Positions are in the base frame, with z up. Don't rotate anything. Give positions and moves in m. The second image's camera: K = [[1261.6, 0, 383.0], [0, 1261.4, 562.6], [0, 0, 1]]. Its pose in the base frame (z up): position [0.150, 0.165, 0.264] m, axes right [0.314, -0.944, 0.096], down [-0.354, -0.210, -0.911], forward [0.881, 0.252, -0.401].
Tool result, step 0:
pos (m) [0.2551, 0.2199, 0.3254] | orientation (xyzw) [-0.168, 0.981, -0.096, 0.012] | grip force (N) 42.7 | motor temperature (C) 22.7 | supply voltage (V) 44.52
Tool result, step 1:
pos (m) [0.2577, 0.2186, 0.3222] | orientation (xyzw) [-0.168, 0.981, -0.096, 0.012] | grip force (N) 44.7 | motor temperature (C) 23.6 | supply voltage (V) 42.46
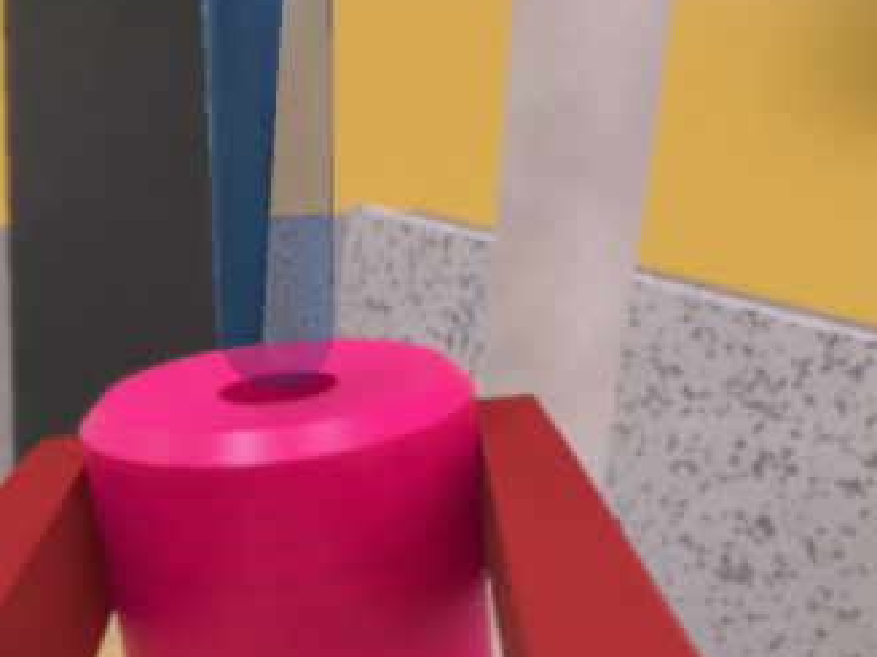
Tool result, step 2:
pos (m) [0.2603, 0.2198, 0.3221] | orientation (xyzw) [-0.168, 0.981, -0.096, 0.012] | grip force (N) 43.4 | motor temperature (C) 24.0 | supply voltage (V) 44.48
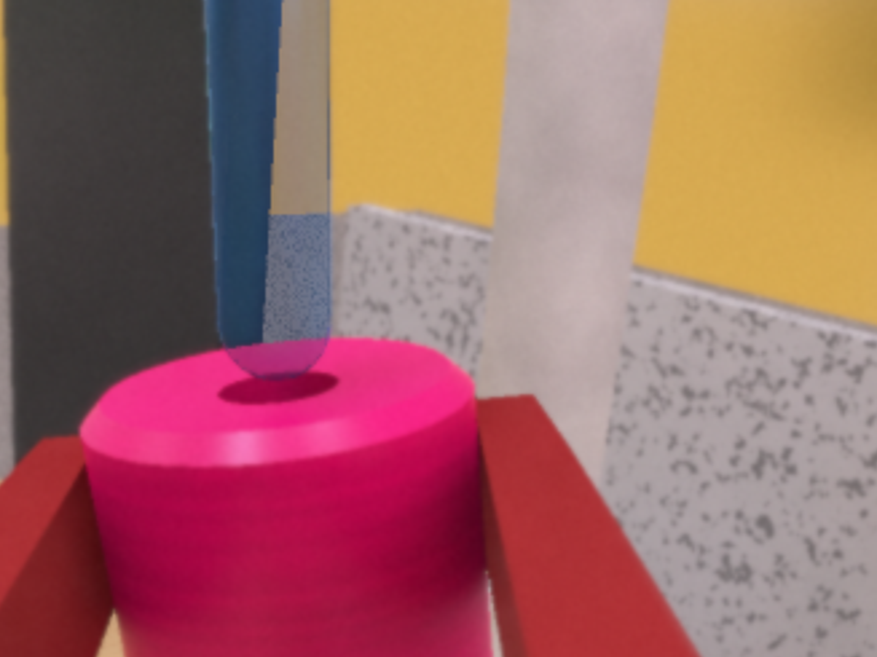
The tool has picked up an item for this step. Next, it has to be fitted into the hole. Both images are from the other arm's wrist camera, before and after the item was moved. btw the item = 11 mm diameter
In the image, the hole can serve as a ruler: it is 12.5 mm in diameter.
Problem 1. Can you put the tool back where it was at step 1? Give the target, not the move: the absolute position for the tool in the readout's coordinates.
[0.2577, 0.2186, 0.3222]
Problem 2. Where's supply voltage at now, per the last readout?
44.48 V
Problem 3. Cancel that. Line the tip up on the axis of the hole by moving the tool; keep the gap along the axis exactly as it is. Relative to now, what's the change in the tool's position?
[0.0032, 0.0013, -0.0001]
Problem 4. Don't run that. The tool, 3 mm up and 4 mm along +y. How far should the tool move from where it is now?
[0.0000, 0.0040, 0.0030]
